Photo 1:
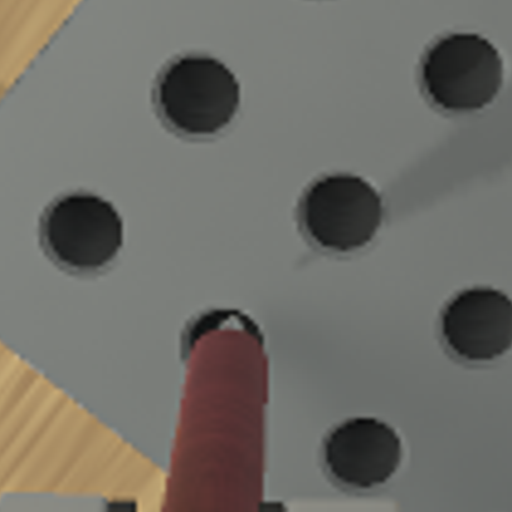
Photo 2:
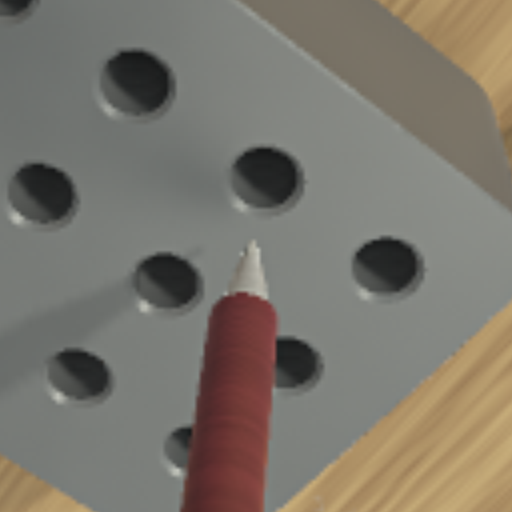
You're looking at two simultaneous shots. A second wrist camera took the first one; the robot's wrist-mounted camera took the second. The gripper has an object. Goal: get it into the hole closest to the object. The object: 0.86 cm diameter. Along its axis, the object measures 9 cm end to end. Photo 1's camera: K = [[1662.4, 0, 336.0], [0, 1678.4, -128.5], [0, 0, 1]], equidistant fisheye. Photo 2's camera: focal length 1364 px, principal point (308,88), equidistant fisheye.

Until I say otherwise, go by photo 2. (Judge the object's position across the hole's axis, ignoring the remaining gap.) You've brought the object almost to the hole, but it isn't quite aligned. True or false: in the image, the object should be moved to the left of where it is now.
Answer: False
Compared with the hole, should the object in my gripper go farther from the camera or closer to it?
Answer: It should go closer to the camera.
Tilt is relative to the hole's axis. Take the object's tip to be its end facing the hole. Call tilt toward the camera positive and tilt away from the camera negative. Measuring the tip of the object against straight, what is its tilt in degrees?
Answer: +2°
